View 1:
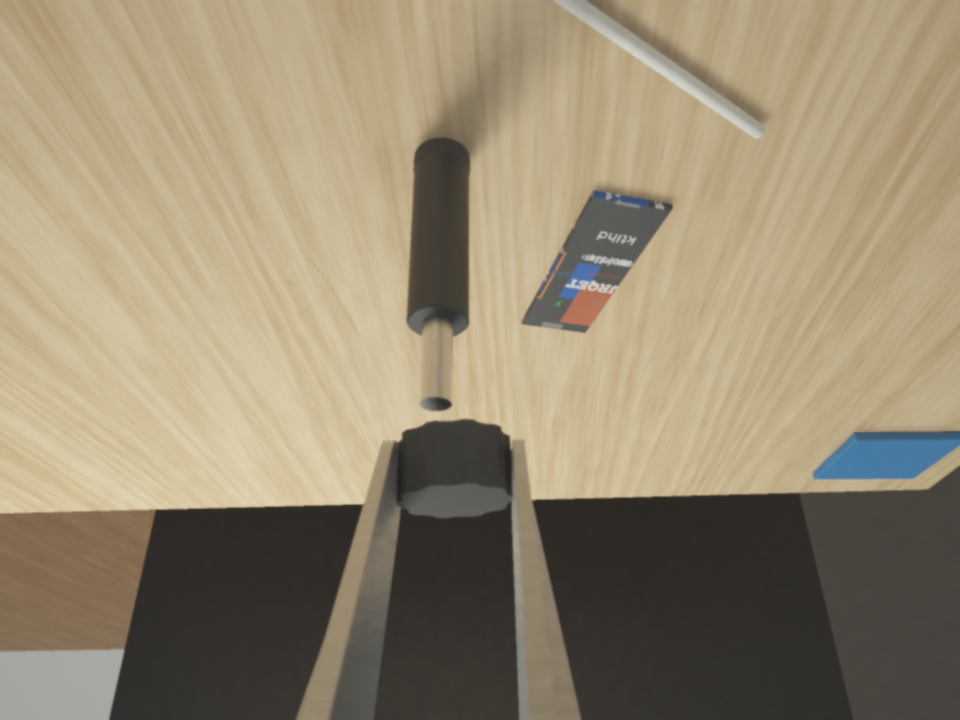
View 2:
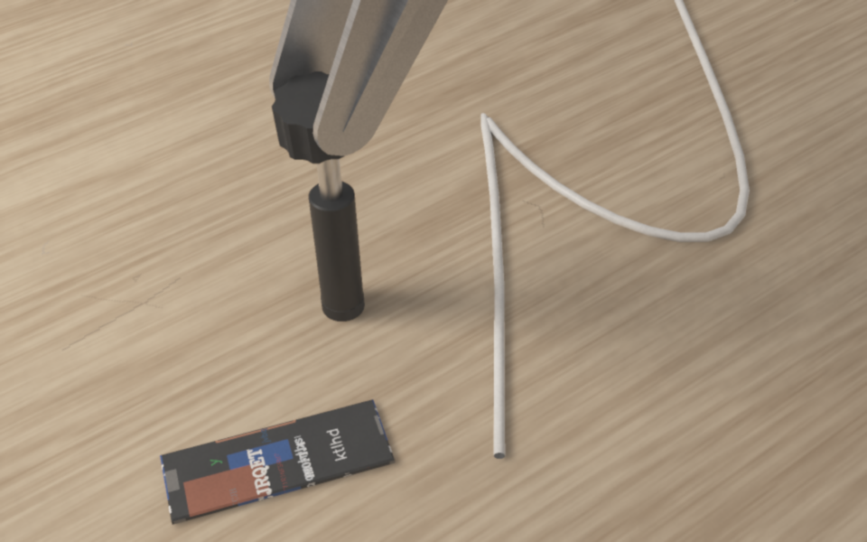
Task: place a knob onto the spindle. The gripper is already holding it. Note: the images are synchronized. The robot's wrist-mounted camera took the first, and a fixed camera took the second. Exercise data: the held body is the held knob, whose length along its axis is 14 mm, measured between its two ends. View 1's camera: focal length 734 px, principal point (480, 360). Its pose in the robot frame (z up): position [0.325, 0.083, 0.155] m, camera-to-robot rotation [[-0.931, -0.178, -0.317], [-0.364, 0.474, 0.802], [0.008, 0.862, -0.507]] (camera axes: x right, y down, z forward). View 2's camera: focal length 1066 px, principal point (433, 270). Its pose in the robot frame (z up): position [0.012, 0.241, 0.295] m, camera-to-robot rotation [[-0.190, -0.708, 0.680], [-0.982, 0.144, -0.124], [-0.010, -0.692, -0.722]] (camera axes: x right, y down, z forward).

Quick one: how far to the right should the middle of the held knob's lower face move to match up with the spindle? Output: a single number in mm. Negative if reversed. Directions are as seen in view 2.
2

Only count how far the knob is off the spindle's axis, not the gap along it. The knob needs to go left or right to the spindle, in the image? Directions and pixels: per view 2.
Right

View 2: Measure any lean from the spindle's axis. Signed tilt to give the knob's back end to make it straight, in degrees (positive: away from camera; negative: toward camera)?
+3.3°

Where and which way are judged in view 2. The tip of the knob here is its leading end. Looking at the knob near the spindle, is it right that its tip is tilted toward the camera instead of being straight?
No

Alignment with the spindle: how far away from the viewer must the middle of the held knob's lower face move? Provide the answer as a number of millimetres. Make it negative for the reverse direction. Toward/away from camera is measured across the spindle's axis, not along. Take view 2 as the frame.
5

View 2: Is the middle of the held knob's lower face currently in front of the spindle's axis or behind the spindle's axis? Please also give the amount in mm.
5 mm in front

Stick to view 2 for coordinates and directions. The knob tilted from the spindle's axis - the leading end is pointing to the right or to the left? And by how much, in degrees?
2.0° right

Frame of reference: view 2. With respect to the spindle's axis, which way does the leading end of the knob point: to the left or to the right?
Right
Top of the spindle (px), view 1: (435, 404)
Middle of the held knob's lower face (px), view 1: (453, 440)
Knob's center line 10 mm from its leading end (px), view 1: (455, 482)
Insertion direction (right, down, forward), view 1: [-0.01, -0.86, 0.51]
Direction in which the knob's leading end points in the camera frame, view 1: [-0.05, -0.89, 0.46]
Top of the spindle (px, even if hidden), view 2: (325, 142)
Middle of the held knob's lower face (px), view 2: (319, 134)
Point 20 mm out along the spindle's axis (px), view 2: (320, 91)
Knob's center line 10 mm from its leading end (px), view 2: (316, 110)
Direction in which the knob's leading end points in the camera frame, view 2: [0.04, 0.64, 0.76]
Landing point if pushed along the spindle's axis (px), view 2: (322, 153)
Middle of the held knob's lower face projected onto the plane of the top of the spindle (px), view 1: (454, 411)

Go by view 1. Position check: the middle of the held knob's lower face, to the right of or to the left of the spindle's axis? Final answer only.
Right

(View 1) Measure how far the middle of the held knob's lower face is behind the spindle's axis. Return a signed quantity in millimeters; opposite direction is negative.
3
